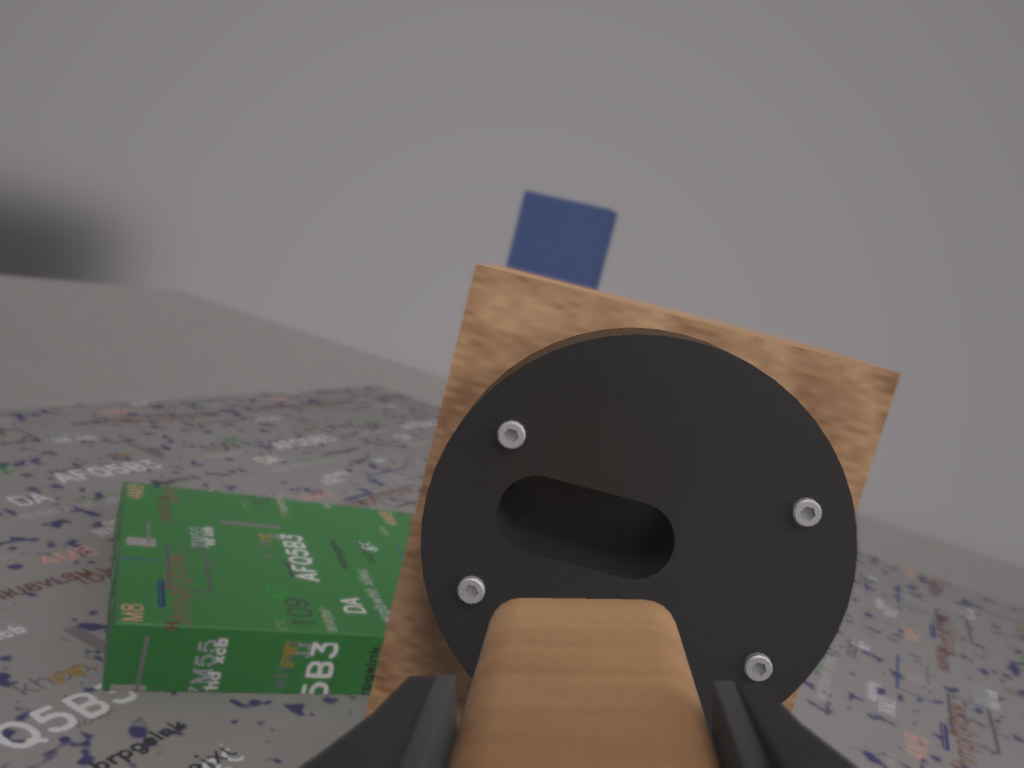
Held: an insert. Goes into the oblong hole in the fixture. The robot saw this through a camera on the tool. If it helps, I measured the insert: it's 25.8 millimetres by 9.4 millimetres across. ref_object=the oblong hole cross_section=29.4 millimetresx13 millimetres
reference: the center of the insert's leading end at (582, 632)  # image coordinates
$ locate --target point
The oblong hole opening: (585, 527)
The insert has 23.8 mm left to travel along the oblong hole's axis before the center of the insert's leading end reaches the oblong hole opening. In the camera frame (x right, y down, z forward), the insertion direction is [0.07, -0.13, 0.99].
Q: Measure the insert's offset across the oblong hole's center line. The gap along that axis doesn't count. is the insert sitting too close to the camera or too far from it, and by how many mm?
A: too far from the camera, 8 mm
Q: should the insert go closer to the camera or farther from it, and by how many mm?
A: closer to the camera, 8 mm
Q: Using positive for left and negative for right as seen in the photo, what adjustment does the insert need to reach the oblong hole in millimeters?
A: -1 mm
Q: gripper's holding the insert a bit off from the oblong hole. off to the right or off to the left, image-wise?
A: to the left
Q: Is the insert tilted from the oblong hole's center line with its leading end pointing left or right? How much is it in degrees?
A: Right, 1 deg
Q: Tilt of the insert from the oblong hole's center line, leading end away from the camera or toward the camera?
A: Away
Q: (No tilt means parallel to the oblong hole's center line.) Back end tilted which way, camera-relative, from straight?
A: Toward the camera.
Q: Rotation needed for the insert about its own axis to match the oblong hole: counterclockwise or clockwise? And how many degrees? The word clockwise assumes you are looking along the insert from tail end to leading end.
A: Clockwise, 15 deg
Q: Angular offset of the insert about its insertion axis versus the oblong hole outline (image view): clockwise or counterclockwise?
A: counterclockwise
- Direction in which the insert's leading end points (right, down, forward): [0.08, -0.08, 0.99]
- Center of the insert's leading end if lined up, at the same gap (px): (588, 579)
